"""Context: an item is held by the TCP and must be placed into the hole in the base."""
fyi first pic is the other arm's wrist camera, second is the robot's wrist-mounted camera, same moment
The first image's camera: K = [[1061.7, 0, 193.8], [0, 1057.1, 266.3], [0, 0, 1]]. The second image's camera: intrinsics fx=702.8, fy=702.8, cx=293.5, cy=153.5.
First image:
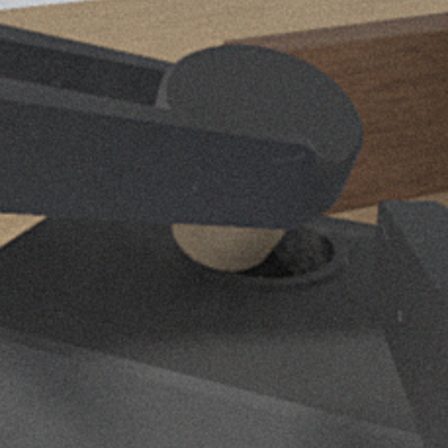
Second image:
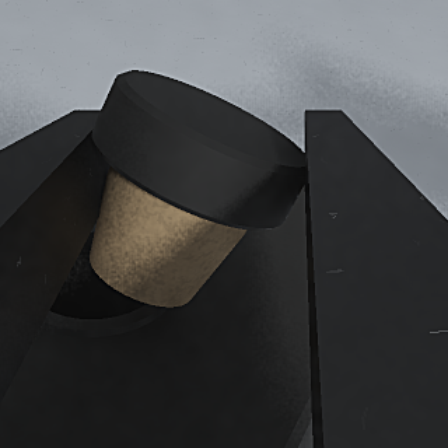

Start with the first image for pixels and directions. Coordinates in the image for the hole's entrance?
(269, 248)
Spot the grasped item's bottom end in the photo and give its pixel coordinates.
(222, 232)
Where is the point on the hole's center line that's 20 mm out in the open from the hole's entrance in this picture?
(271, 149)
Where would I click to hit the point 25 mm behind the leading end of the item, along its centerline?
(256, 128)
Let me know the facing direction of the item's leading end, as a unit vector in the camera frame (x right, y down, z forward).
[-0.21, 0.65, 0.73]
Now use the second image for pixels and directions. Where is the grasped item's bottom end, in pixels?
(142, 274)
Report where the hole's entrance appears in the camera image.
(98, 271)
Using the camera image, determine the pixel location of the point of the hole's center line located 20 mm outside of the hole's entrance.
(97, 178)
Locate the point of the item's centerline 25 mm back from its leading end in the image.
(206, 142)
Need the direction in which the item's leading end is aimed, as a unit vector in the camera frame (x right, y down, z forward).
[-0.45, 0.87, 0.20]
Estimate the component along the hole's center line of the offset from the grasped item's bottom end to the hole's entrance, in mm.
7.6 mm
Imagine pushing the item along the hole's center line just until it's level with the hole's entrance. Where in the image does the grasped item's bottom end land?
(141, 308)
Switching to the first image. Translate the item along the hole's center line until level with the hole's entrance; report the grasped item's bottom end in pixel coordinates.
(222, 269)
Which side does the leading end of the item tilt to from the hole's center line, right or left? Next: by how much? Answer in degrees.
left, 14°
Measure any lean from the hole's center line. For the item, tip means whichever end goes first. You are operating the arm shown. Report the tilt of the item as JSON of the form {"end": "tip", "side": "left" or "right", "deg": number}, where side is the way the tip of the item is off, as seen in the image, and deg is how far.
{"end": "tip", "side": "left", "deg": 14}
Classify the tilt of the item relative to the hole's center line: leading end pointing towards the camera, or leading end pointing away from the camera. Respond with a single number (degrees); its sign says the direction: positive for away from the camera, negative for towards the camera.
21
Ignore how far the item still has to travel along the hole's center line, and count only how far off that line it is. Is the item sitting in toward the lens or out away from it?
in
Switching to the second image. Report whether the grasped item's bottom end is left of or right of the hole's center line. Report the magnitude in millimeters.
right, 7.4 mm
